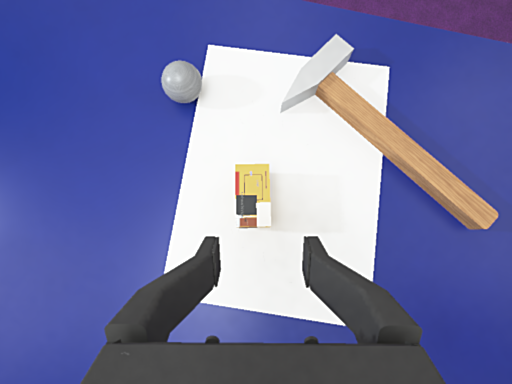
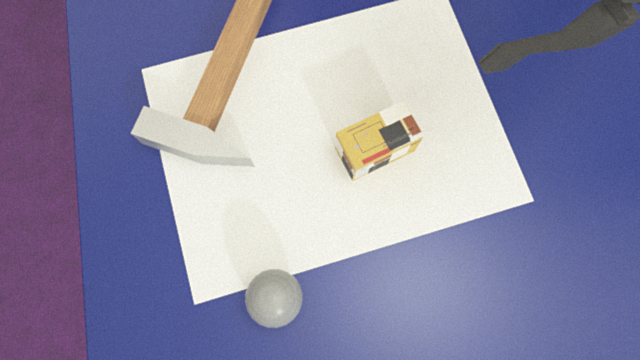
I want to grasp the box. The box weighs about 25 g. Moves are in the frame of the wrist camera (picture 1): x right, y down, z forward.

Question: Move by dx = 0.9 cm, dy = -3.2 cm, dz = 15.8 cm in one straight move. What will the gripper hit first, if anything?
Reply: The box
